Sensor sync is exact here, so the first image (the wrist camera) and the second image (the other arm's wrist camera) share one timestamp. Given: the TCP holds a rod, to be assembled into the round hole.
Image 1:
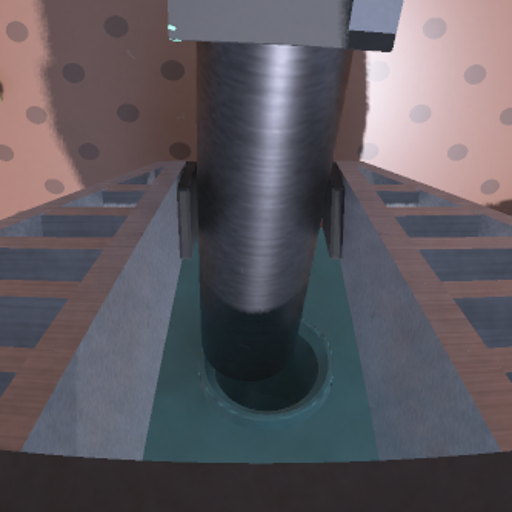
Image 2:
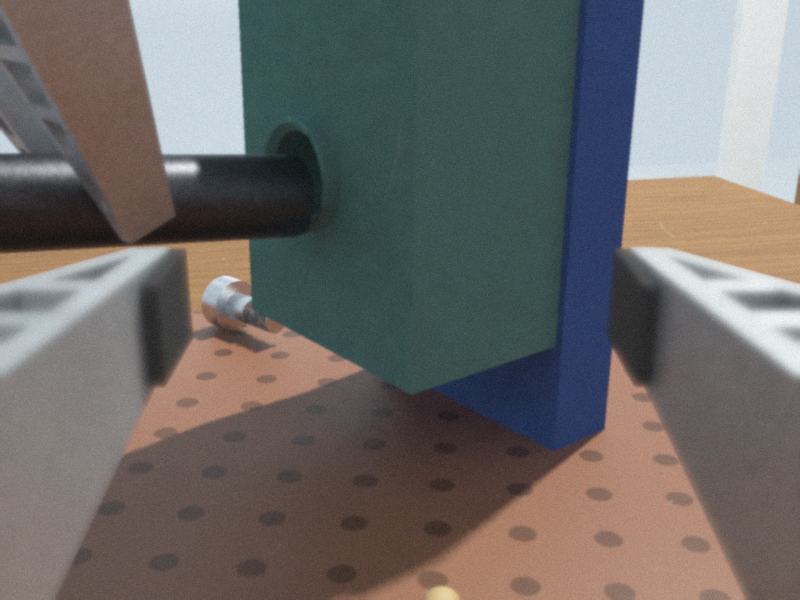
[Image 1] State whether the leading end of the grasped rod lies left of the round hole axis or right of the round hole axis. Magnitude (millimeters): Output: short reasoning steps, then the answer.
Tip at (248, 339), round hole at (266, 360)
Gap along the axis ≈ 2.5 mm
Pushed straight in, it lands at (248, 345)
Its miss has a component of 18.5 px left
Scale that way ≈ 4.57 px/mm
Offset = 18.5 / 4.57 = 4.0 mm
=> 4.0 mm left
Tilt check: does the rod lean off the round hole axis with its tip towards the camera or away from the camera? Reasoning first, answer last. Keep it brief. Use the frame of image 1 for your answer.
Tip at (248, 339)
50 mm back along its center line: (262, 182)
If it were straight, that would be at (249, 160)
The difference has a component of 20.5 px towards the camera
At about 4.01 px/mm, that's 20.5 / 4.01 = 5.1 mm
Its rear end leans asin(5.1 / 50) = 6° that way, so its tip points away from the camera
=> Away
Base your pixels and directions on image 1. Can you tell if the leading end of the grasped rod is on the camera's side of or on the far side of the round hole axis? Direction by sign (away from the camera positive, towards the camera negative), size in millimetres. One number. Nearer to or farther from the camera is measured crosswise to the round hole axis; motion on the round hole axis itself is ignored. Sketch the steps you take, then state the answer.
Image 1: tip at (248, 339), round hole at (266, 360)
Image 2: tip at (292, 196), round hole at (292, 176)
Let g be the gap along the axis, d the offset away from image 1's camera, and s the offset to the right in image 1
s ≈ -4.1 mm
In image 1 it looks 4.6 mm out along the axis: 0.55 g + 0.83 d + 0.02 s = 4.6
In image 2 it looks 0.6 mm out along the axis: 0.85 g + 0.13 d + 0.5 s = 0.6
Solving: g = 2.5 mm, d = 4.0 mm
=> +4.0
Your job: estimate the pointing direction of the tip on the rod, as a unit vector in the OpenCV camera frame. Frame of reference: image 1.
[-0.06, 0.66, 0.75]
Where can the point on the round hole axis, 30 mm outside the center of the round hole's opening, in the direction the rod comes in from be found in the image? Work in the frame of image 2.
(183, 191)
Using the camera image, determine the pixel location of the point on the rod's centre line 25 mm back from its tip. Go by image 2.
(199, 198)
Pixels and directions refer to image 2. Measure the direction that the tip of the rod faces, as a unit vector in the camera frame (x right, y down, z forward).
[0.80, -0.09, 0.59]
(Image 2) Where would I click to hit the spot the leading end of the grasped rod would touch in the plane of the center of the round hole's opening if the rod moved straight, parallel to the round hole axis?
(301, 194)
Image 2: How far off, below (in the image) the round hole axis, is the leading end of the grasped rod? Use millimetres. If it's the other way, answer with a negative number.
+4.9
